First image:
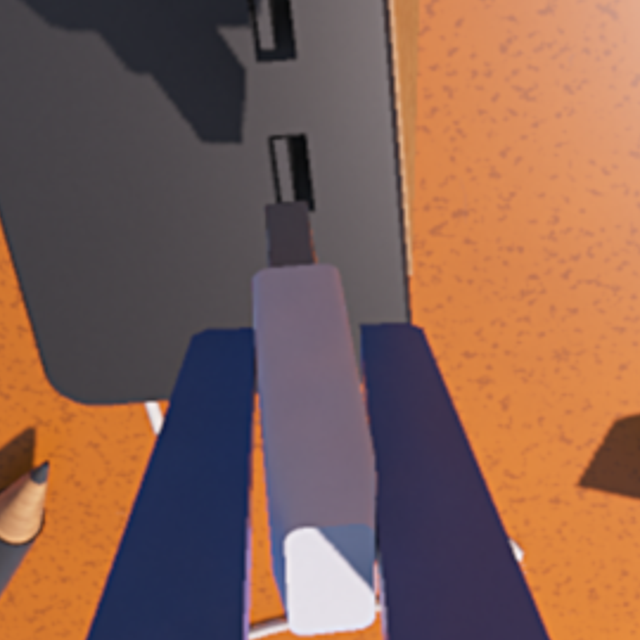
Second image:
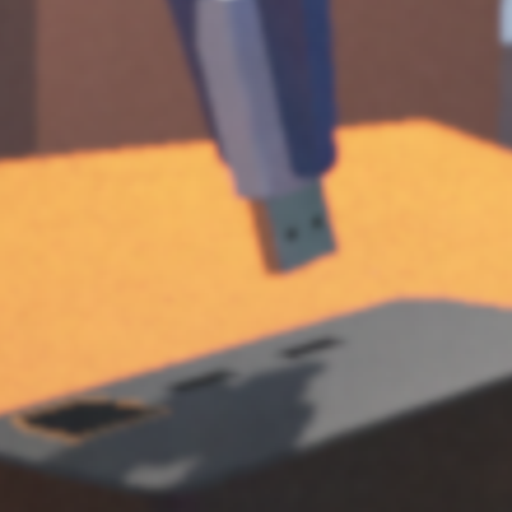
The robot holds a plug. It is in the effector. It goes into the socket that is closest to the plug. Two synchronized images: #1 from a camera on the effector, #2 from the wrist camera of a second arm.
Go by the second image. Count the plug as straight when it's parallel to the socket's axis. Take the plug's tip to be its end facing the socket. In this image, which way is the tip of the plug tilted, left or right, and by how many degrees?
Right, 10 degrees

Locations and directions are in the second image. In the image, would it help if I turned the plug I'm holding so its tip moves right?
No

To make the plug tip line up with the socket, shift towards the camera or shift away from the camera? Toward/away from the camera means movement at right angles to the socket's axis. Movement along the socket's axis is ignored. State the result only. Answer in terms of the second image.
away

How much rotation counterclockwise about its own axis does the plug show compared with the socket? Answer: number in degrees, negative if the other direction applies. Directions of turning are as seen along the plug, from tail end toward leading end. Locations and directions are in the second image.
-4

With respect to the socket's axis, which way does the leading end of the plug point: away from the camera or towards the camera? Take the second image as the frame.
away

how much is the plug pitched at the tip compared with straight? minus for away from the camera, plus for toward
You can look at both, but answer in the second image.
-2°
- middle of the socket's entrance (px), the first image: (291, 174)
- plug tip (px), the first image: (287, 248)
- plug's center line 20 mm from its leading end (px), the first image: (304, 377)
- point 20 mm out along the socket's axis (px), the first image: (292, 305)
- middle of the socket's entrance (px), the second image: (310, 347)
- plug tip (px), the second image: (302, 264)
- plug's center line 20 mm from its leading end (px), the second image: (272, 135)
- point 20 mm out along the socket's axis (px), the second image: (302, 215)
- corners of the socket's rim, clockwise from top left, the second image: (270, 354), (326, 337), (349, 341), (293, 358)
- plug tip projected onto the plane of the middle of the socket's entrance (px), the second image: (307, 349)
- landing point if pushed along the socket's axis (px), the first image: (287, 168)
